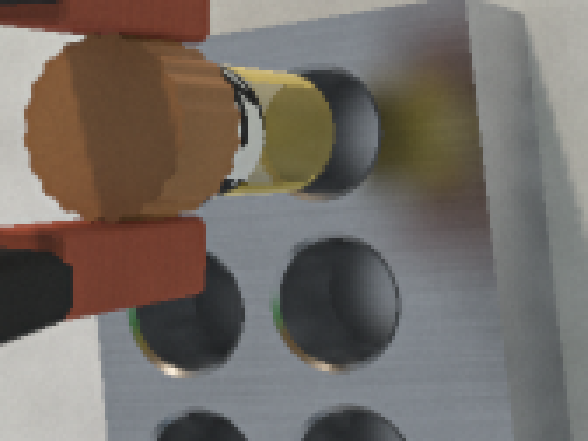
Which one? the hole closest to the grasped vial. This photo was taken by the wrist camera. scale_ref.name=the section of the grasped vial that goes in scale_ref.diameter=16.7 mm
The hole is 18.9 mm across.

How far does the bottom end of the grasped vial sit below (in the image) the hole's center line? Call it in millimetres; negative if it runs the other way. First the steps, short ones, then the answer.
Tip at (281, 132), hole at (317, 132)
Gap along the axis ≈ 16.8 mm
Pushed straight in, it lands at (329, 133)
Its miss has a component of 0.7 px down in the image
Scale that way ≈ 6.69 px/mm
Offset = 0.7 / 6.69 = 0.1 mm
So: +0.1

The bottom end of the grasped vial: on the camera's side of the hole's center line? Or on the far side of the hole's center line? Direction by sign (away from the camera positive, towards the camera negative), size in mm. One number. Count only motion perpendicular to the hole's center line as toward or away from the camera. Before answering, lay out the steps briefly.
Tip at (281, 132), hole at (317, 132)
Gap along the axis ≈ 16.8 mm
Pushed straight in, it lands at (329, 133)
Its miss has a component of 11.9 px towards the camera
Scale that way ≈ 6.17 px/mm
Offset = 11.9 / 6.17 = 1.9 mm
So: -1.9

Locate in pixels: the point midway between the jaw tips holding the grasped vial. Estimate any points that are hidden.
(174, 128)

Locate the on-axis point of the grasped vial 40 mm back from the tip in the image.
(132, 128)

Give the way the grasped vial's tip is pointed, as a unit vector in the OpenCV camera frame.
[0.47, 0.03, 0.88]

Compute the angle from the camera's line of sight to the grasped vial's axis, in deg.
25 degrees

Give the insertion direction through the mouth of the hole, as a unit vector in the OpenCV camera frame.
[0.46, 0.02, 0.89]

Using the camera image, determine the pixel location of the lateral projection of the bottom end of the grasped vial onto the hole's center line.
(269, 131)
